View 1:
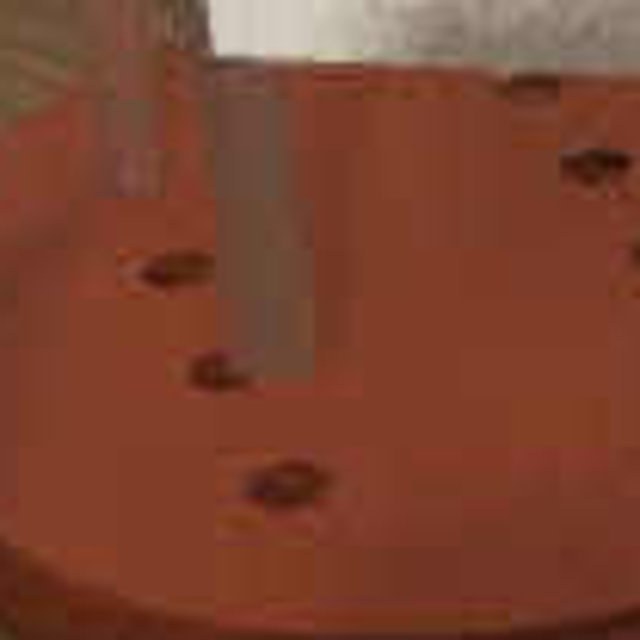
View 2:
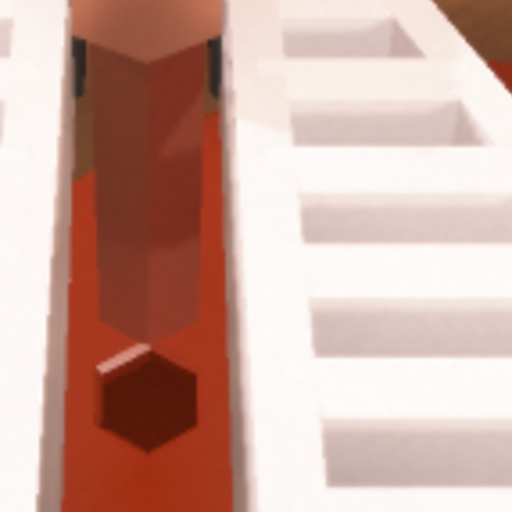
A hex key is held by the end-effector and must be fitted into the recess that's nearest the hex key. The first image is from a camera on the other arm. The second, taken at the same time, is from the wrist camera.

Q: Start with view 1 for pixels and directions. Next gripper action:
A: It's lined up and straight, so slide it straight in.

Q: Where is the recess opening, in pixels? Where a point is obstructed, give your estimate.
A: [286, 480]

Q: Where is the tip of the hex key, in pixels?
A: [273, 362]

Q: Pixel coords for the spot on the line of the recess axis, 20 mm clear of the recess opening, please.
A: [269, 328]

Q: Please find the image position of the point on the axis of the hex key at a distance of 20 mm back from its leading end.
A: [255, 201]

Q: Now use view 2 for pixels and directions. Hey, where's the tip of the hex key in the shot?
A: [148, 299]

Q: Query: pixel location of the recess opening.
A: [149, 395]

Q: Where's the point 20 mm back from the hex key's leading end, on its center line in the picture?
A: [148, 157]

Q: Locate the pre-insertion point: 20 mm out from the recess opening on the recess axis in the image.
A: [149, 270]

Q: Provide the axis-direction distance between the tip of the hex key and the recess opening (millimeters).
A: 15.7 mm

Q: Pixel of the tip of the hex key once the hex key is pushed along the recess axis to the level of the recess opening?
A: [148, 396]

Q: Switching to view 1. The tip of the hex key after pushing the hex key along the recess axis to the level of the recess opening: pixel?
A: [287, 480]
